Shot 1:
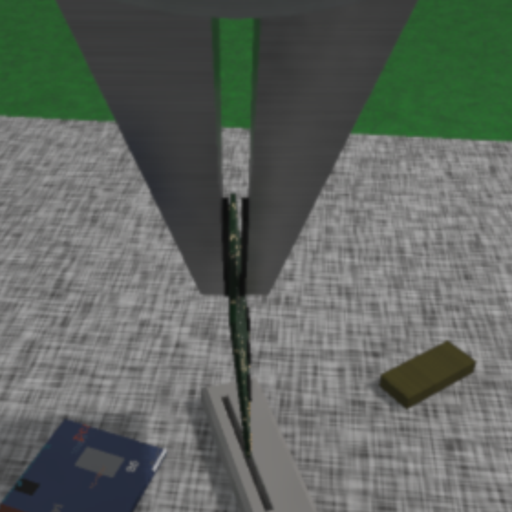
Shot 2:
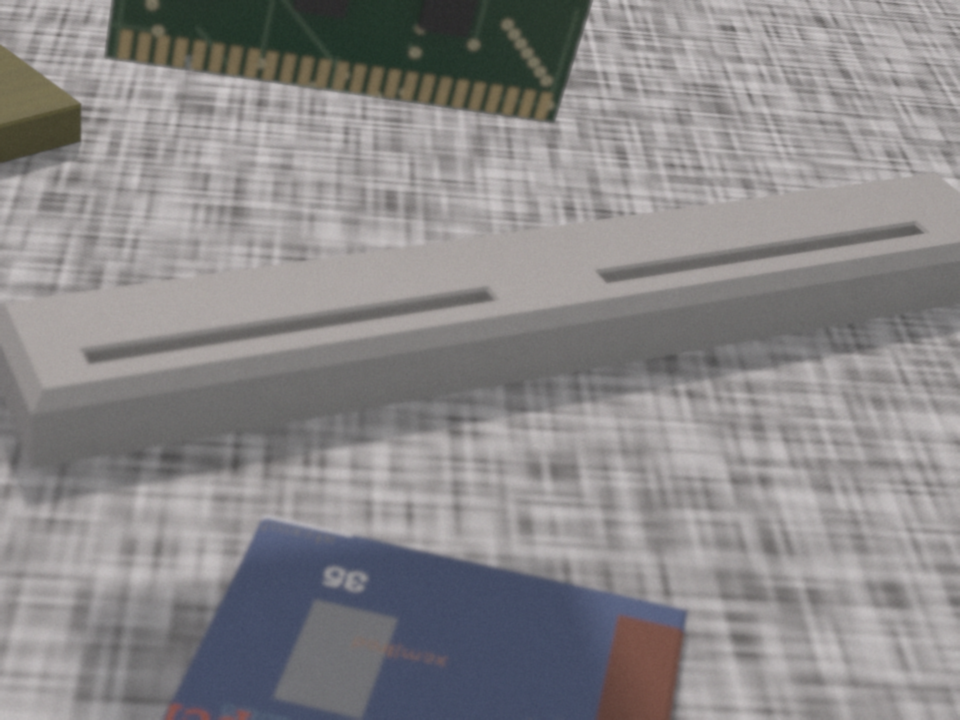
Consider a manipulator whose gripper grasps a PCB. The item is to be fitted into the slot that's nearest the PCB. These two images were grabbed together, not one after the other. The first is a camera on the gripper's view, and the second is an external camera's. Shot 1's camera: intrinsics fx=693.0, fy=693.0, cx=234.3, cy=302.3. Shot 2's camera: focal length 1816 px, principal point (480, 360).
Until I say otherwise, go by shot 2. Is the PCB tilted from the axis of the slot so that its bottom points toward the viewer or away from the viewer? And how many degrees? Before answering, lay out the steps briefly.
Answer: If it were straight, the PCB would be seen about 64° from end-on
It's seen about 60° from end-on
Its top leans 64 - 60 = 4° toward the viewer, so its bottom points away from the viewer
=> Away, 4 degrees
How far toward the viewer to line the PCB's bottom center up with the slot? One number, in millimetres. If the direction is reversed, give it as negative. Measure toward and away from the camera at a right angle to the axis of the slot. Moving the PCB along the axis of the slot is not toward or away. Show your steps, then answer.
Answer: Shot 2: bottom at (335, 89), slot at (298, 323)
Shot 1: bottom at (247, 388), slot at (244, 448)
Let g be the gap along the axis, d the offset away from shot 2's camera, and s the offset to the right in shot 2
s ≈ 2.3 mm
In shot 2 it looks 26.8 mm out along the axis: 0.84 g + 0.55 d = 26.8
In shot 1 it looks 0.5 mm across the axis (right is positive): 1.0 d - 0.09 s = 0.5
Solving: g = 31.4 mm, d = 0.7 mm
=> 0.7
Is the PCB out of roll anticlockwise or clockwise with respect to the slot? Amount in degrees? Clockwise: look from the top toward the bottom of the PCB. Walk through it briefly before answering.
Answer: Across its bottom, its midline runs from (110, 56) to (547, 119)
Matched to the slot, that would run from (118, 93) to (529, 85)
So it's rolled about 17° clockwise
=> Clockwise, 17 degrees
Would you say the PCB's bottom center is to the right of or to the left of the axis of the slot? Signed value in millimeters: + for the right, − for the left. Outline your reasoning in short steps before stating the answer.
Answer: Bottom at (335, 89), slot at (298, 323)
Gap along the axis ≈ 31.7 mm
Pushed straight in, it lands at (317, 321)
Its miss has a component of 18.4 px to the right
Scale that way ≈ 8.15 px/mm
Offset = 18.4 / 8.15 = 2.3 mm
=> 2.3
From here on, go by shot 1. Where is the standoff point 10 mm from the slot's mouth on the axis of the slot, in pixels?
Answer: (245, 428)
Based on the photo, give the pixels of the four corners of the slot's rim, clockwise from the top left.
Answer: (220, 396), (227, 395), (273, 509), (265, 511)
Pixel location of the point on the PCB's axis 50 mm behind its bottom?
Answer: (234, 272)
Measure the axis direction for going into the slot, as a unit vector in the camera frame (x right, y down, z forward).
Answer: [-0.01, 0.79, 0.61]
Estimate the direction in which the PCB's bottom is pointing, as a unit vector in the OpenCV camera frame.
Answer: [0.08, 0.71, 0.70]
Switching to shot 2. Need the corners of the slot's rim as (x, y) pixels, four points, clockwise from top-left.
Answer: (83, 349), (487, 287), (495, 298), (89, 362)
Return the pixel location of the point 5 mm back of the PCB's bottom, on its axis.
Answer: (344, 51)
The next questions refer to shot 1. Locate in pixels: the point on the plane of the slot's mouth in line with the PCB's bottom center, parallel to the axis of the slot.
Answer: (245, 453)
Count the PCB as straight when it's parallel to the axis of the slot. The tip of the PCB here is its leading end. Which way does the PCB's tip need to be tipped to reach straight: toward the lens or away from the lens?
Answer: Toward the lens, by 7°.
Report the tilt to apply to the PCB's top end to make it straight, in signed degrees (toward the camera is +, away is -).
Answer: -7°
